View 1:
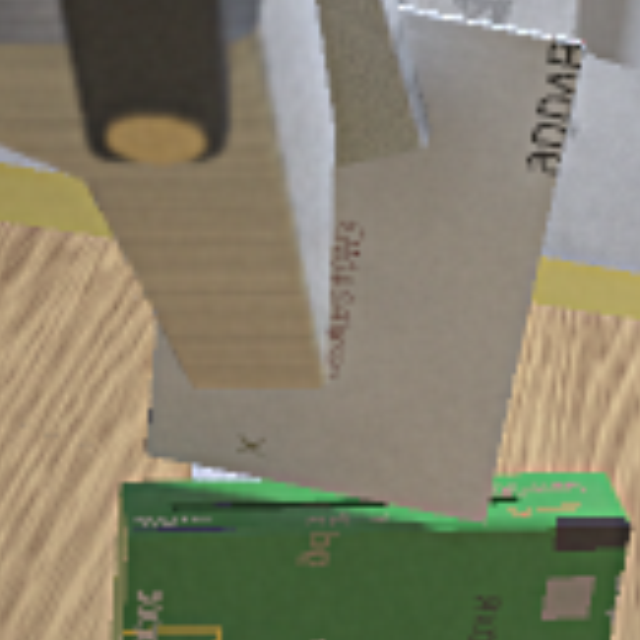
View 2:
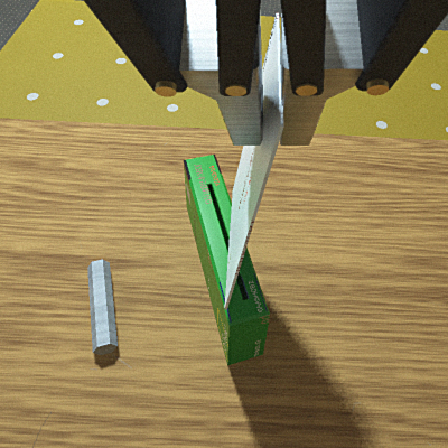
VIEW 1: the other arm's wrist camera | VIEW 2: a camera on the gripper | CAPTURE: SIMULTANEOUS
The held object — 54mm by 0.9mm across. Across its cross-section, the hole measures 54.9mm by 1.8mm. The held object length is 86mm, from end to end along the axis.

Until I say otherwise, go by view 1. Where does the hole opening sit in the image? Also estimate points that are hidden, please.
[348, 502]
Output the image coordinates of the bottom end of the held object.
[314, 488]
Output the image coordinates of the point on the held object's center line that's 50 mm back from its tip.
[353, 226]
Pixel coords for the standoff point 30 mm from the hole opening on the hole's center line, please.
[367, 336]
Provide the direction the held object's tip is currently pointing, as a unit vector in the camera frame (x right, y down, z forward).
[-0.14, 0.80, 0.58]
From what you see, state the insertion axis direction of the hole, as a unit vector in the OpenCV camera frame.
[-0.12, 0.88, 0.47]
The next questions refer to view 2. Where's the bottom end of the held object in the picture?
[230, 243]
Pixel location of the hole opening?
[225, 235]
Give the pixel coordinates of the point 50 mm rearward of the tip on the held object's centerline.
[254, 153]
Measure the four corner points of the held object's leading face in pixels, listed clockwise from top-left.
[232, 193], [234, 193], [227, 306], [224, 305]
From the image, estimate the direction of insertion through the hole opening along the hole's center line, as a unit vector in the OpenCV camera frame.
[-0.06, 0.72, 0.69]
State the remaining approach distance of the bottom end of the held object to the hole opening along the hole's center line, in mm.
2.8 mm
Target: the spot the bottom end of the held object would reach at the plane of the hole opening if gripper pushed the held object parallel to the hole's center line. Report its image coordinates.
[229, 247]
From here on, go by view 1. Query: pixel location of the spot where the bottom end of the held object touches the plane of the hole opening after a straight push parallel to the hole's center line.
[313, 503]
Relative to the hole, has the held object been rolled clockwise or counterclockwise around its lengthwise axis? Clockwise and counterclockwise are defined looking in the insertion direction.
clockwise
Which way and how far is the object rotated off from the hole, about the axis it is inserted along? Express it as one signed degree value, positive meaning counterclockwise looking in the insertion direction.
-19°
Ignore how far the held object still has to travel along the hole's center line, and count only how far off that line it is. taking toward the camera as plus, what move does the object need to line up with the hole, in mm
-1.4 mm
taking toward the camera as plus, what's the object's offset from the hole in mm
+1.4 mm
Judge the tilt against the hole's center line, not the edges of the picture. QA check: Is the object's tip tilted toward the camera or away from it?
The tip is tilted 8° away from the camera.
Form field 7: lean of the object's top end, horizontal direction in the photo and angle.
Right, 2°
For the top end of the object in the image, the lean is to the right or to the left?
right
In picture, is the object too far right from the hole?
No
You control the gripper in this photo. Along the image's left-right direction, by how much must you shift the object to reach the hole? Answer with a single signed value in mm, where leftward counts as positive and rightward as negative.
-5.5 mm
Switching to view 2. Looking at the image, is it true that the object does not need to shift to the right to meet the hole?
Yes
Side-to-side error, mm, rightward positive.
1.7 mm
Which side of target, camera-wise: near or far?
Near.
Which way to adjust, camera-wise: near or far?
Far.
